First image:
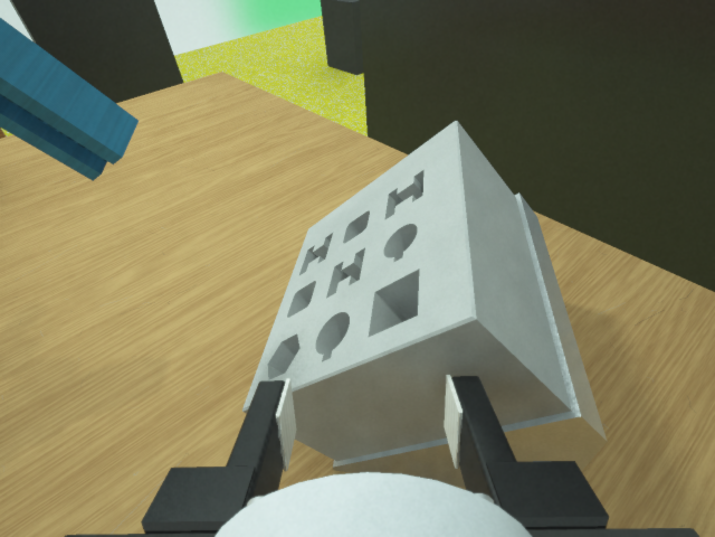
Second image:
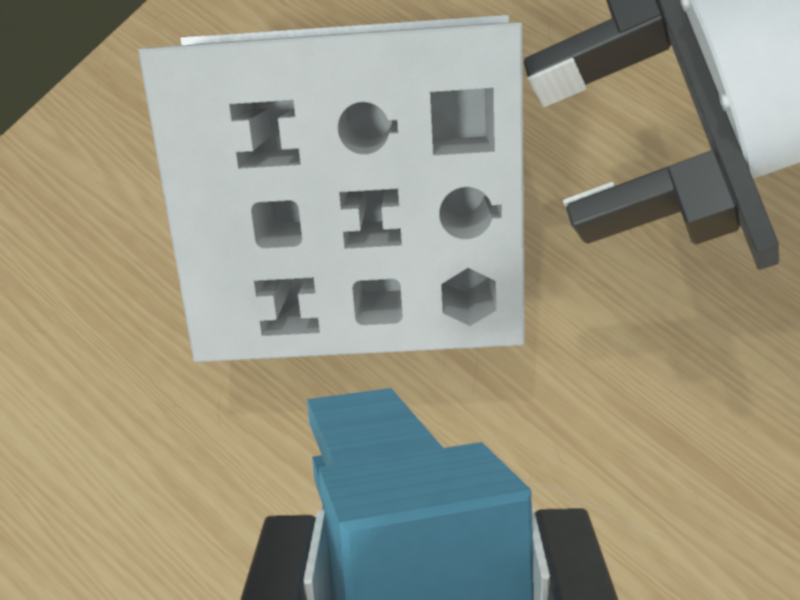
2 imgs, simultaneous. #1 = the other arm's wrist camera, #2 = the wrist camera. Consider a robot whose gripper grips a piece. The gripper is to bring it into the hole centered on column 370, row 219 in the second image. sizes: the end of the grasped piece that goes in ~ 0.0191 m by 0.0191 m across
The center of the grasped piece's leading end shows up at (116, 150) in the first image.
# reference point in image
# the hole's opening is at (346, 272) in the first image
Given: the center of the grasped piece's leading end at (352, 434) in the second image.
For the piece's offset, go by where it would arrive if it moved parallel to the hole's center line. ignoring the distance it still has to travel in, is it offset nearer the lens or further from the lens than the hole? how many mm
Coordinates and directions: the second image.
further from the lens, 25 mm
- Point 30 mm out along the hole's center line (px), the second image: (365, 244)
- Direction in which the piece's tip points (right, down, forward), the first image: [0.56, 0.44, 0.70]
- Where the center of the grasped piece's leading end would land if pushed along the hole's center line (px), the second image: (374, 292)
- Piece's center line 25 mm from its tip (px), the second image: (376, 476)
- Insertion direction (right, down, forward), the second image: [0.02, -0.35, 0.94]
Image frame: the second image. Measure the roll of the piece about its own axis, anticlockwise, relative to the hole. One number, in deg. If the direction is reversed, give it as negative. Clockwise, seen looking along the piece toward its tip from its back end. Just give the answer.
-1.3
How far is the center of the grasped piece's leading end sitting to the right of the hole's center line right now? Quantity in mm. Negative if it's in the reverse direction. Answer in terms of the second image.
6
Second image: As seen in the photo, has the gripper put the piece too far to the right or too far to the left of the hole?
It has put it too far to the right.
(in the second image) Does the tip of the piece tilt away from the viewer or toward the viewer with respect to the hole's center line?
Away
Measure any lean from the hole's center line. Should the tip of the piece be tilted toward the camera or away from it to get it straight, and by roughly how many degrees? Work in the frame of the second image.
Toward the camera, 14.2°
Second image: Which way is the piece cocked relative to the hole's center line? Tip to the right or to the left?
Left
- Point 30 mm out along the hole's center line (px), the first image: (292, 227)
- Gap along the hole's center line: 93 mm
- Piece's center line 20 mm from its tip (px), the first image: (54, 110)
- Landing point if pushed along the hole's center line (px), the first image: (306, 294)
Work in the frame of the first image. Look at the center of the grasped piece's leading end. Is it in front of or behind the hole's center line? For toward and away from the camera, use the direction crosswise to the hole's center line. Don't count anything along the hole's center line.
Behind
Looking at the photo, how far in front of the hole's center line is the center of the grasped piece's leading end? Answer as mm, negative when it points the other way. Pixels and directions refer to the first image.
-18
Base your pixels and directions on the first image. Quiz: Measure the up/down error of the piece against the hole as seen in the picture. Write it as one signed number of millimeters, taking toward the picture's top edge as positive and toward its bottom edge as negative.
-18 mm
